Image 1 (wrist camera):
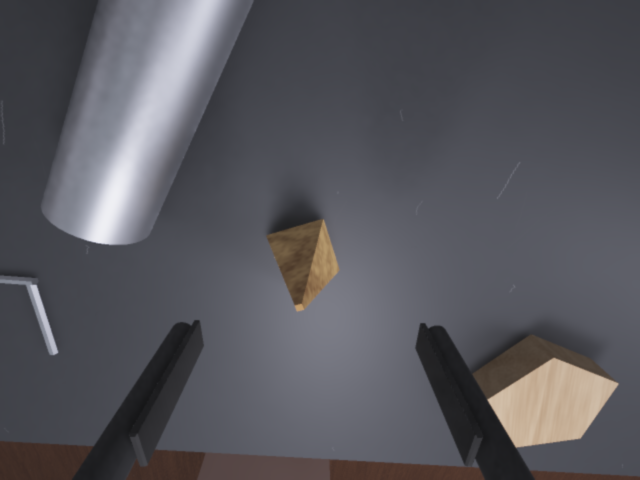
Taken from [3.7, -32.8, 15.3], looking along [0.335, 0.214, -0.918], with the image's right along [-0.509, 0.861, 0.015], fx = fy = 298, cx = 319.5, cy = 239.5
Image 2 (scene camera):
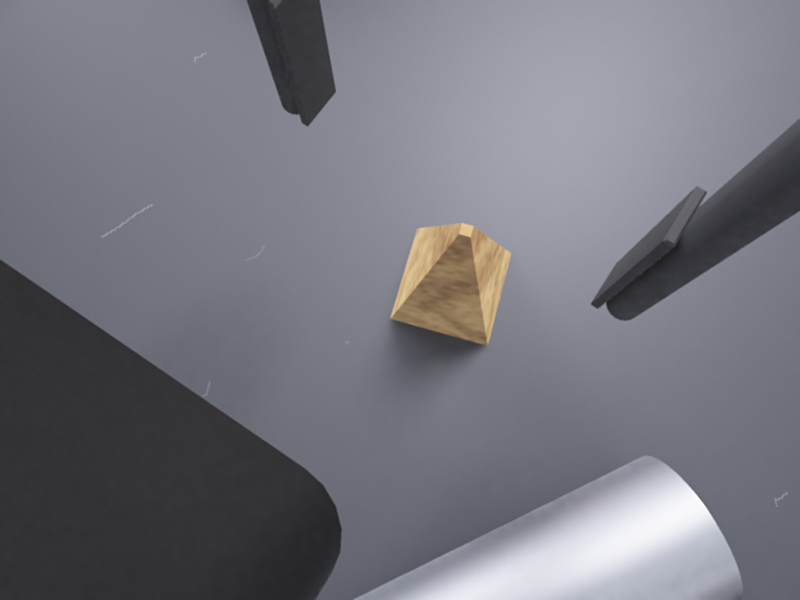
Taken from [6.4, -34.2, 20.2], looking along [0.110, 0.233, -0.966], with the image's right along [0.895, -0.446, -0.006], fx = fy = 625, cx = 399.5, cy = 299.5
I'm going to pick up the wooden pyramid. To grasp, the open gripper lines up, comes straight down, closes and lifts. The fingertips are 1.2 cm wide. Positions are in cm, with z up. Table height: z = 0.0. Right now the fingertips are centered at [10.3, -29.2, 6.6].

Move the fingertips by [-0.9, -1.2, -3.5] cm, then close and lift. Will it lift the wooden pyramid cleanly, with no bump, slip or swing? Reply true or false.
false

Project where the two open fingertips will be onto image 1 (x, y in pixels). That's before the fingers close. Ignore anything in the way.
[211, 254] and [384, 258]

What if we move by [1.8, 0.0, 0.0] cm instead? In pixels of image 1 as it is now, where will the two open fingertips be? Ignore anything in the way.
[185, 364] and [389, 366]

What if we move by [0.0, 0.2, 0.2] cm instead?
[206, 338] and [424, 341]

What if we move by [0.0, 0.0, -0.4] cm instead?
[206, 325] and [413, 327]

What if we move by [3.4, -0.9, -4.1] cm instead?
[188, 316] and [339, 318]
